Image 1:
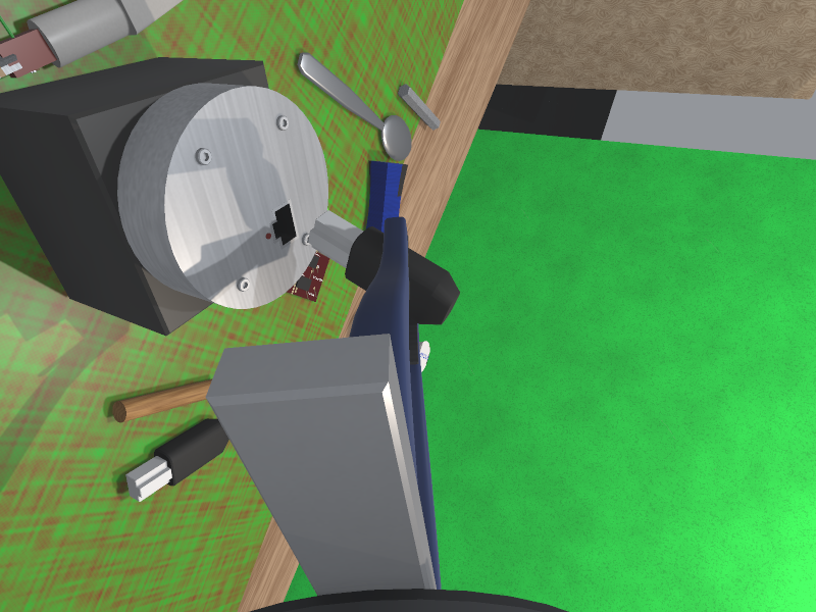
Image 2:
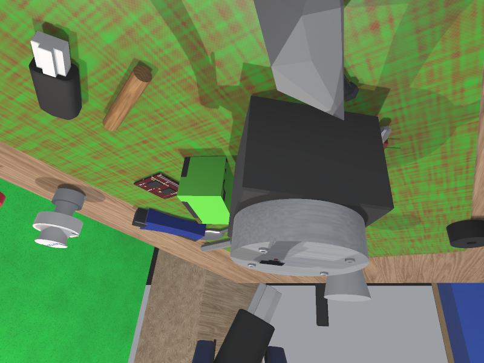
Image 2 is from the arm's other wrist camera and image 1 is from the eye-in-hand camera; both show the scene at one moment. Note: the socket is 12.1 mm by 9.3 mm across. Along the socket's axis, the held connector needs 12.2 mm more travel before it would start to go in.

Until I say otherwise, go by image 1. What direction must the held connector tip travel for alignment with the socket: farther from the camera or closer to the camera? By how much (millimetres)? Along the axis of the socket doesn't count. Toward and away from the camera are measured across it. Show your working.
Image 1: tip at (319, 228), socket at (285, 224)
Image 2: tip at (270, 288), socket at (272, 263)
Let g be the gap along the axis, d the offset away from image 1's camera, and s the offset downward in image 1
s ≈ -1.0 mm
In image 1 it looks 10.3 mm out along the axis: 0.76 g + 0.65 d = 10.3
In image 2 it looks -0.5 mm across the axis (right is positive): -0.71 d - 0.7 s = -0.5
Solving: g = 12.1 mm, d = 1.7 mm
Answer: 1.7 mm closer

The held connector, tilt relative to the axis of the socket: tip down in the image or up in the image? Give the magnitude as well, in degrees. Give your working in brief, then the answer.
Tip at (319, 228)
30 mm back along its center line: (397, 276)
If it were straight, that would be at (400, 245)
The difference has a component of 31.5 px down in the image
At about 3.32 px/mm, that's 31.5 / 3.32 = 9.5 mm
Its back end leans asin(9.5 / 30) = 18° that way, so its tip points up in the image
Answer: 18 deg up

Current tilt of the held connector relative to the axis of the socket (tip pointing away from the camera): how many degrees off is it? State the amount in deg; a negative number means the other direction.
-14
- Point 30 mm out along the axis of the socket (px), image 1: (362, 240)
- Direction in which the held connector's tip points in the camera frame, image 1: [-0.84, -0.52, 0.16]
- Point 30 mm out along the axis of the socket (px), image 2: (269, 328)
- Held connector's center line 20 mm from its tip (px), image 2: (252, 328)
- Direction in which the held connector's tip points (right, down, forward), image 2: [0.46, -0.76, 0.47]
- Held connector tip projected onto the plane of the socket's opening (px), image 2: (271, 263)
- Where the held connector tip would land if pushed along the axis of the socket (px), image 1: (289, 222)

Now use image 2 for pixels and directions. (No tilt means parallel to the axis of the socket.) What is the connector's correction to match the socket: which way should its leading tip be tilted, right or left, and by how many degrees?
Left, 22 degrees

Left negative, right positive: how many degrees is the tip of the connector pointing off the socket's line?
22°
